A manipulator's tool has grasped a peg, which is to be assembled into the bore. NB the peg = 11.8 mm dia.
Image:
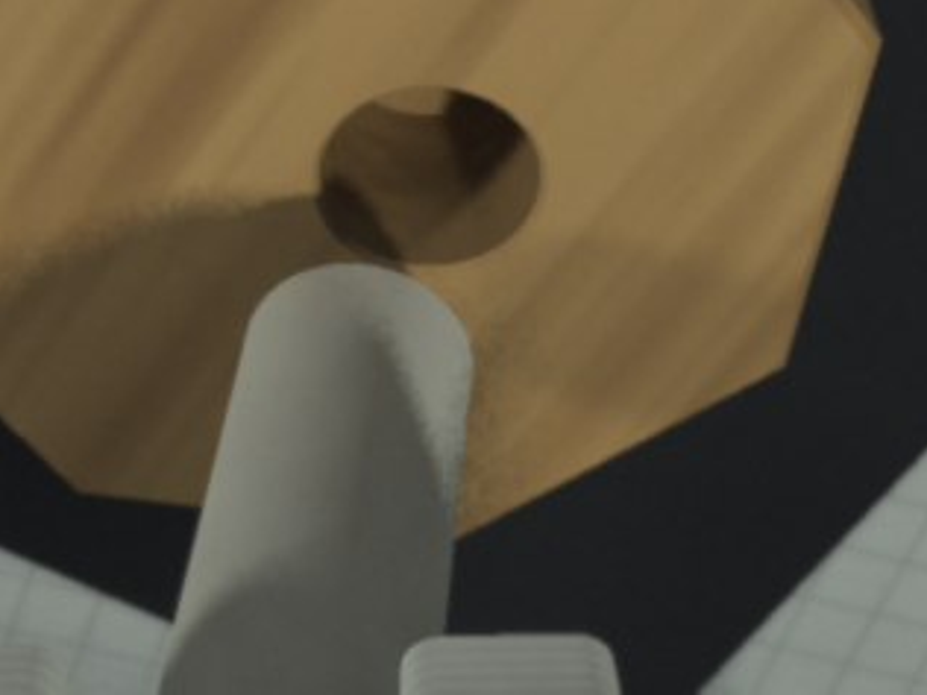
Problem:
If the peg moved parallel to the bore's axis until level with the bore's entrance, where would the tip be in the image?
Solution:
[362, 252]

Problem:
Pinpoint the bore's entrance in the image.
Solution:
[429, 182]

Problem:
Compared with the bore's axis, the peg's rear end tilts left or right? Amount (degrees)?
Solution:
5° left

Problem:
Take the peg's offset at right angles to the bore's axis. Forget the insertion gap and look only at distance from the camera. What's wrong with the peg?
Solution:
Too far from the camera.

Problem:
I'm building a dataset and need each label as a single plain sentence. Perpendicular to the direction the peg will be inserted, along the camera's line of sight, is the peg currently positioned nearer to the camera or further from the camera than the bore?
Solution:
It is positioned further from the camera.

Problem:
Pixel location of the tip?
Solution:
[358, 358]

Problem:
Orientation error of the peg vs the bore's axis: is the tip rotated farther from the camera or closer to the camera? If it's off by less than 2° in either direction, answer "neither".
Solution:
Farther

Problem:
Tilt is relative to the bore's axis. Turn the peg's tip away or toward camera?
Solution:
toward

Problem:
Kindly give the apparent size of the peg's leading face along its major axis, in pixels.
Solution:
228

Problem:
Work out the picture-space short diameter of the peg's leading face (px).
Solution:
183

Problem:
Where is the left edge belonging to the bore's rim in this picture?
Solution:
[318, 181]

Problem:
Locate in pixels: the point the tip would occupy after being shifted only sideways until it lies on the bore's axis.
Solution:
[430, 286]

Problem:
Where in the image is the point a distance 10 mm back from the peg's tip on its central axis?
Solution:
[333, 501]

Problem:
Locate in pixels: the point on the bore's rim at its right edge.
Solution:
[540, 184]
